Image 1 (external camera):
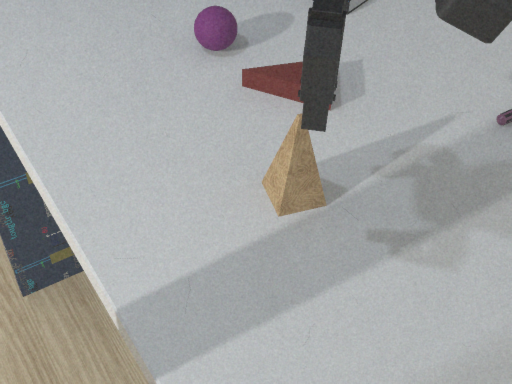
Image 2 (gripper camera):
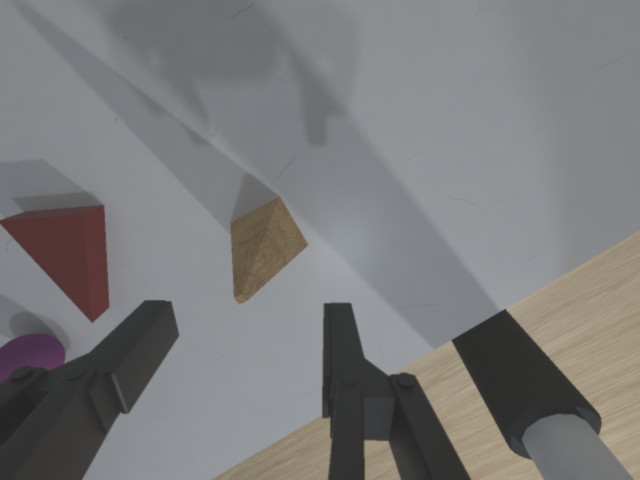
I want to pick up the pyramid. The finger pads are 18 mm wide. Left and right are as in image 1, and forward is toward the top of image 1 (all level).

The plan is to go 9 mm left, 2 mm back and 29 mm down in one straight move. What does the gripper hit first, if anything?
Nothing
